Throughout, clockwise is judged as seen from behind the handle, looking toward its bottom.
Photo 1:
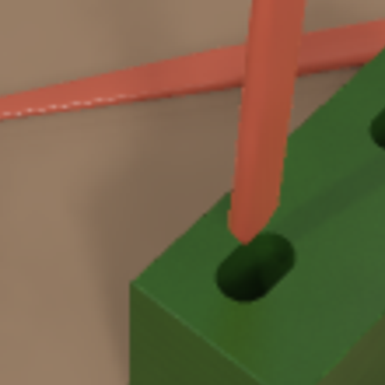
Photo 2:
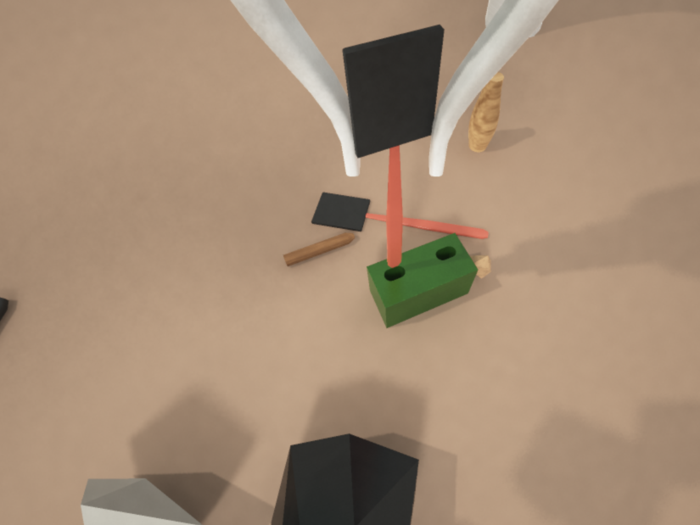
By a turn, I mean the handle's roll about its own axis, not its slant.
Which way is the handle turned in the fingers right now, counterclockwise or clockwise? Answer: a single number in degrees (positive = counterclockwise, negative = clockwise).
+23.8
